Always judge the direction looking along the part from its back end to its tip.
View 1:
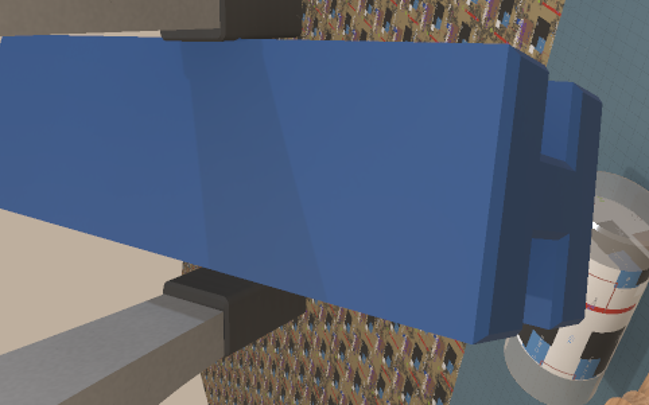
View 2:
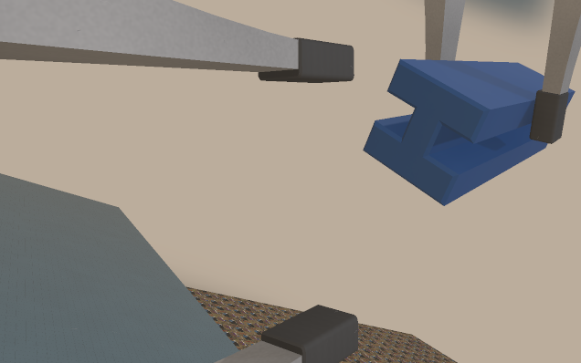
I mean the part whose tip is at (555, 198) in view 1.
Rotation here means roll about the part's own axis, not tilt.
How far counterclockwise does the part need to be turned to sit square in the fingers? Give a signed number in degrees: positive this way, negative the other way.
-17.1
